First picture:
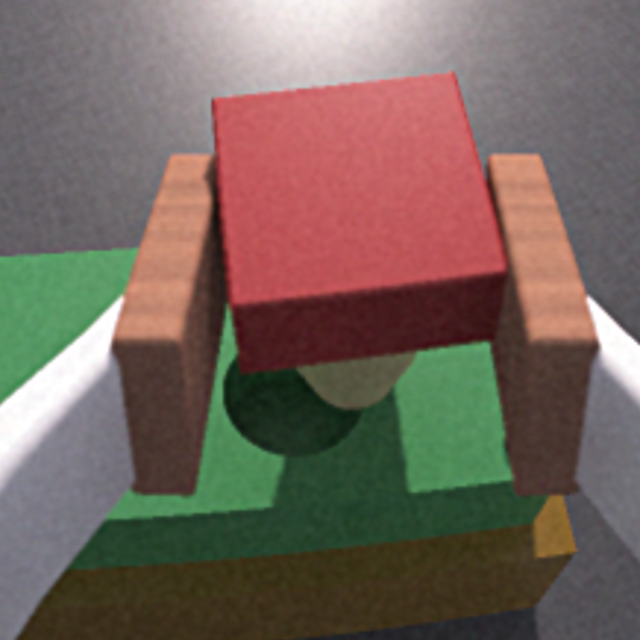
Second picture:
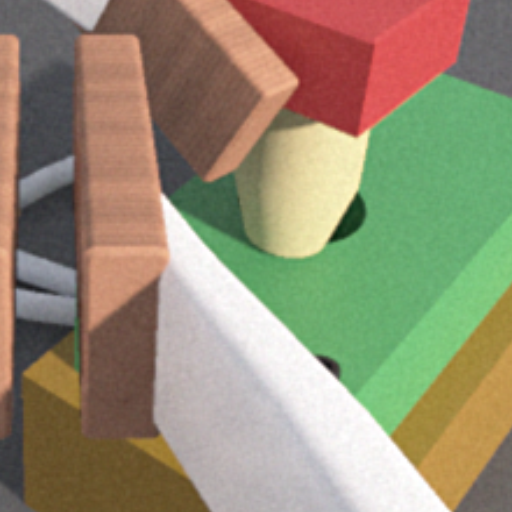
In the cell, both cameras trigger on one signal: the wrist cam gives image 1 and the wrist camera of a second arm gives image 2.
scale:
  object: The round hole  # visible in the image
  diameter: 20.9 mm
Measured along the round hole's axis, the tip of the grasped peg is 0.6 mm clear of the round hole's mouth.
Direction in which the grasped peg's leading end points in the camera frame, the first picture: [0.00, 0.64, 0.77]
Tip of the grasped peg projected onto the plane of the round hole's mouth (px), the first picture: (352, 372)
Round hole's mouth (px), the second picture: (301, 203)
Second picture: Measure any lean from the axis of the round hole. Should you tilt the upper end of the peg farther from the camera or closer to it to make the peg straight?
closer
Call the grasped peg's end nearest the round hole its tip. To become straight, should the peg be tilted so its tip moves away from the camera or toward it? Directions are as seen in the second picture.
It should be tilted so its tip moves away from the camera.
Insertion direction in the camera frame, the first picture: [-0.08, 0.64, 0.76]
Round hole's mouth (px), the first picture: (293, 391)
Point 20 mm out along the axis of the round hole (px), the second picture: (313, 101)
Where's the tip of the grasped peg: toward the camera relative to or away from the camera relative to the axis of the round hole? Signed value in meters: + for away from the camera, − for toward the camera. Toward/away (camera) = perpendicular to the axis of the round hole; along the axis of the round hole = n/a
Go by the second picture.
-0.0090
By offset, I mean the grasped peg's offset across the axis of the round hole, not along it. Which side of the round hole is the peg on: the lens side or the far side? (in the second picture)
the lens side
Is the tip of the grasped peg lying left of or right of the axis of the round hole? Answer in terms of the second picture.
Left
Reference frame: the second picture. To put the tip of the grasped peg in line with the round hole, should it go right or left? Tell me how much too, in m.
0.0020 m right
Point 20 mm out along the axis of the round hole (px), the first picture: (298, 321)
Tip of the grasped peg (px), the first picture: (352, 370)
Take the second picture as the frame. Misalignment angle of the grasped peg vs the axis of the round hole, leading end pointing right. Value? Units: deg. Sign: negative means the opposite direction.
-2
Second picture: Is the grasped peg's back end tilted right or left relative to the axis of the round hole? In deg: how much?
2 degrees right
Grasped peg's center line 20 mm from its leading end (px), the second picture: (303, 124)
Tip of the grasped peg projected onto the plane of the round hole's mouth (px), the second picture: (284, 236)
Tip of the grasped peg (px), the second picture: (285, 233)
